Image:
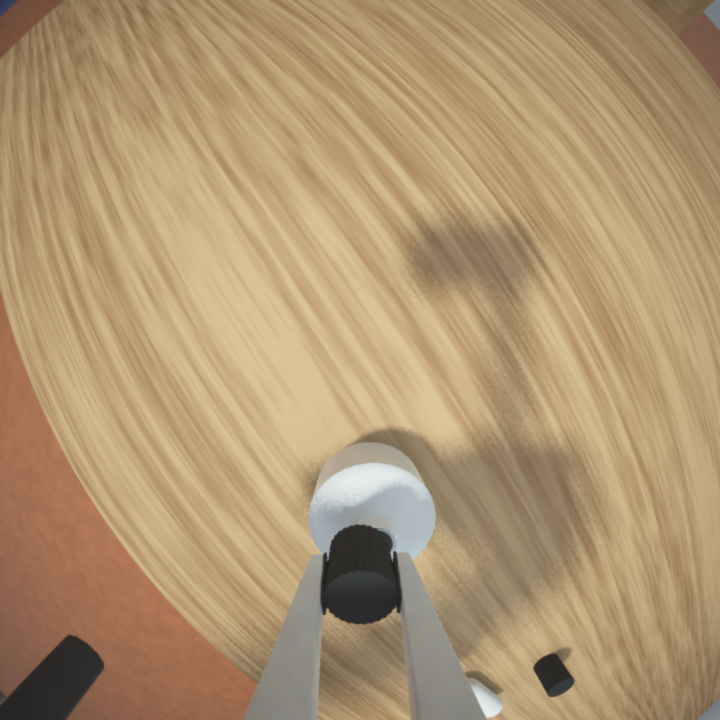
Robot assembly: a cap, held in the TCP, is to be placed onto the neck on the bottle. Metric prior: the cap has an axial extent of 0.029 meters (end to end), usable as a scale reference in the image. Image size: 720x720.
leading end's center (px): [359, 549]
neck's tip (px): [374, 545]
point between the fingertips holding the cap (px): [360, 560]
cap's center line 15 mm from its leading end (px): [360, 572]
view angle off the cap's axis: 31 degrees
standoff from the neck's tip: 1.7 mm
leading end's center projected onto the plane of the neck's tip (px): [359, 547]
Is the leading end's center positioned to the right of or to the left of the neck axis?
left
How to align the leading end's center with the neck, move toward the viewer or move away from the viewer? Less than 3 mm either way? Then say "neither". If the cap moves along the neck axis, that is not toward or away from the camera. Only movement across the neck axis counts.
neither
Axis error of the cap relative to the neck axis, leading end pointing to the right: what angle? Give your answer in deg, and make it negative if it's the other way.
0
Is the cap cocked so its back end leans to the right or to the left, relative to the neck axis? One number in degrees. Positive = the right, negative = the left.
0
